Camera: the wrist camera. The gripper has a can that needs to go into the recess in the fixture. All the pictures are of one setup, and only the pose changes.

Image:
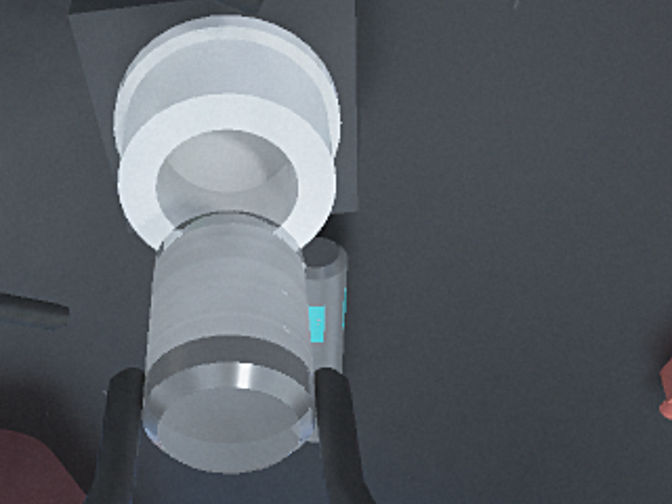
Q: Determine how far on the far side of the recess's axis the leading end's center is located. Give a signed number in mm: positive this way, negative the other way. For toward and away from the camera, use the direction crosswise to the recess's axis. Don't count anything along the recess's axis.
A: 0
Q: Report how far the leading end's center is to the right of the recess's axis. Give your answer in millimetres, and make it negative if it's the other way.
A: 0
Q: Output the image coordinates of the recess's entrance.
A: [227, 191]
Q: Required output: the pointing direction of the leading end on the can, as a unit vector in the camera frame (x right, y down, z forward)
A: [0.00, -0.76, 0.65]
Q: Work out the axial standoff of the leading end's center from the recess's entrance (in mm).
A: 16

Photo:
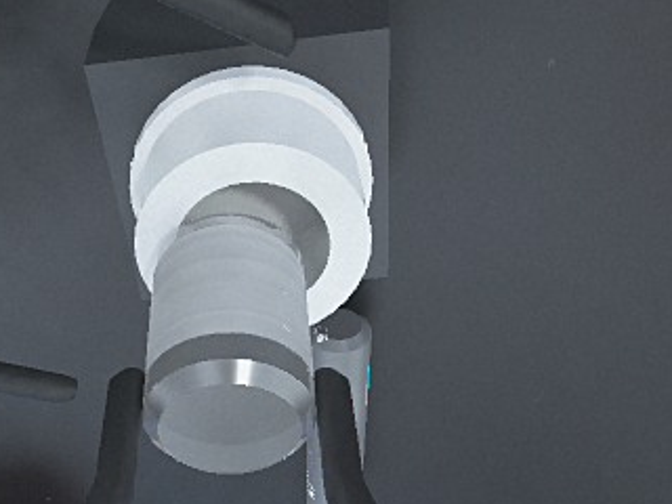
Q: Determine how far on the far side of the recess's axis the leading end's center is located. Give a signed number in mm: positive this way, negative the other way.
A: 2
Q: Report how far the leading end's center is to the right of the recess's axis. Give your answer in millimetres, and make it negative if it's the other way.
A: -4
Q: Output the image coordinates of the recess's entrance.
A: [252, 250]
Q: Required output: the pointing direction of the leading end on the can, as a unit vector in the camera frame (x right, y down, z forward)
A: [0.00, -0.74, 0.68]
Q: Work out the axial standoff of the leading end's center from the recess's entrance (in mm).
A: 1

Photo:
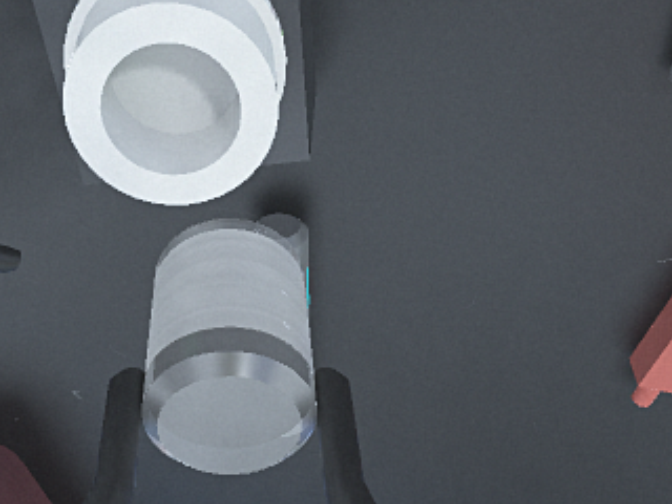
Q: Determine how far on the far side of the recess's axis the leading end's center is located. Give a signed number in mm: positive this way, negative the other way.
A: 12
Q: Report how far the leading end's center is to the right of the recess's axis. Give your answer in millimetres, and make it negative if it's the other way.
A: 10
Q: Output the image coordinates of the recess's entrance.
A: [171, 112]
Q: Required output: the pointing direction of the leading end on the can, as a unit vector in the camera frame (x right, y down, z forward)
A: [0.00, -0.69, 0.73]
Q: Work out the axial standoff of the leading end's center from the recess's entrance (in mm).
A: 26

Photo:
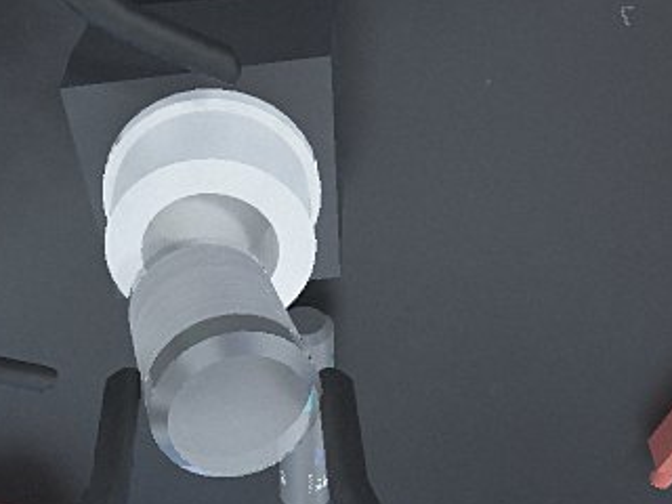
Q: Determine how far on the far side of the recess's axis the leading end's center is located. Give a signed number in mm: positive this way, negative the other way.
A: -1
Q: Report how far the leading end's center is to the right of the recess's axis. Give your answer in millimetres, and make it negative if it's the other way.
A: -2
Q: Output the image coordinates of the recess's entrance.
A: [210, 253]
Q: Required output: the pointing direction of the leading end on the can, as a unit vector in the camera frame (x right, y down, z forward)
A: [-0.19, -0.53, 0.83]
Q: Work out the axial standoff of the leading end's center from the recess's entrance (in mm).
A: 13

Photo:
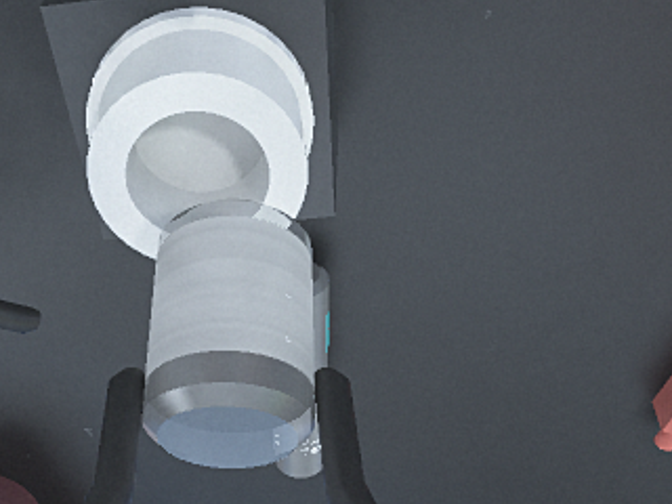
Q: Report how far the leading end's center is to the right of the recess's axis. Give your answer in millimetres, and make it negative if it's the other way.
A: 6
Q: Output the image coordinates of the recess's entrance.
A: [197, 178]
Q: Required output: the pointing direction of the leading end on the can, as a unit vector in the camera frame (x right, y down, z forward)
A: [0.03, -0.86, 0.50]
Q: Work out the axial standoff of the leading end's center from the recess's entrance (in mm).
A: 17

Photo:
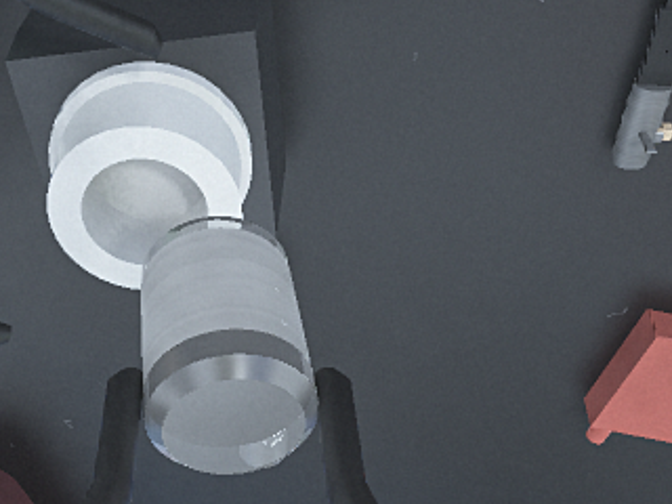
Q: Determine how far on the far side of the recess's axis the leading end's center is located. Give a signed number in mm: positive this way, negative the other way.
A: -10
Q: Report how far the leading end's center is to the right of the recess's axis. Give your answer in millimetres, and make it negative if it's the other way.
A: 12
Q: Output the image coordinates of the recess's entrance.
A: [145, 214]
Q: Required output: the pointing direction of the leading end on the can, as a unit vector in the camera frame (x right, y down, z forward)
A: [-0.09, -0.71, 0.70]
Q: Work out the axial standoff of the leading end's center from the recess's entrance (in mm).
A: 27

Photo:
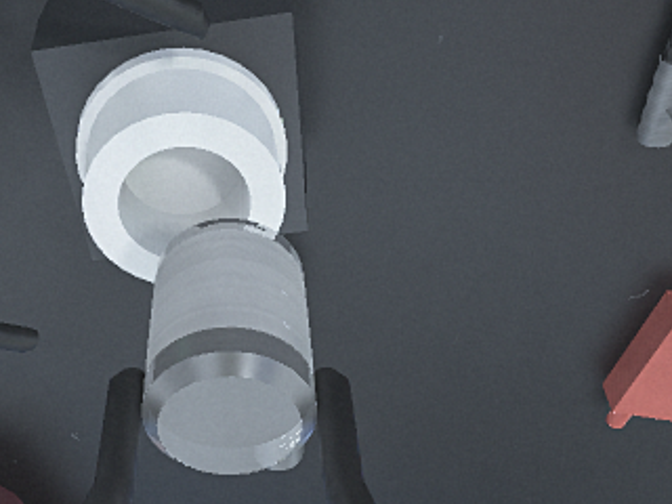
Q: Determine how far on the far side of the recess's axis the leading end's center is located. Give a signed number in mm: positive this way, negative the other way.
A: -3
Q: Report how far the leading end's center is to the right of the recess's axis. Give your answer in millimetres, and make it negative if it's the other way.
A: 6
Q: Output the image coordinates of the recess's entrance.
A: [184, 206]
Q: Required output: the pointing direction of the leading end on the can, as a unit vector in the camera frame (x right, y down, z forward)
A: [0.00, -0.69, 0.73]
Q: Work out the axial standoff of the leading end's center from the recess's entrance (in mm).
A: 23

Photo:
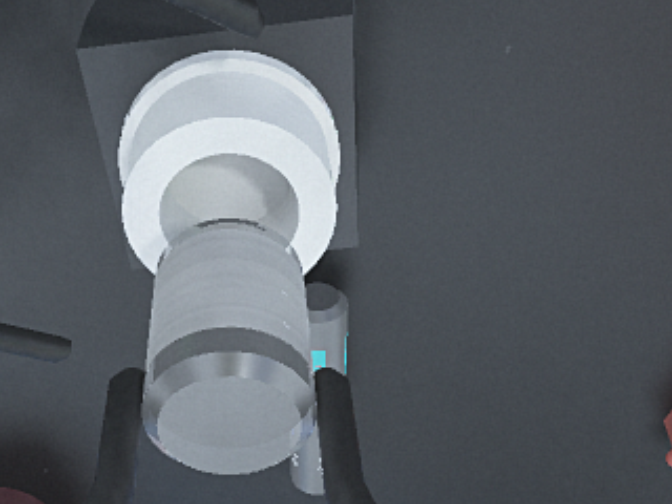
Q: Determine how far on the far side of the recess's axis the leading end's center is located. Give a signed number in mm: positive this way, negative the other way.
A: 0
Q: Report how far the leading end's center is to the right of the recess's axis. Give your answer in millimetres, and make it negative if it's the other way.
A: 0
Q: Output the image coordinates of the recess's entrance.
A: [229, 216]
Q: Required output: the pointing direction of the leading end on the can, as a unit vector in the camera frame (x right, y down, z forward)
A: [0.00, -0.69, 0.73]
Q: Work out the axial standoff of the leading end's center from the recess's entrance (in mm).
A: 15
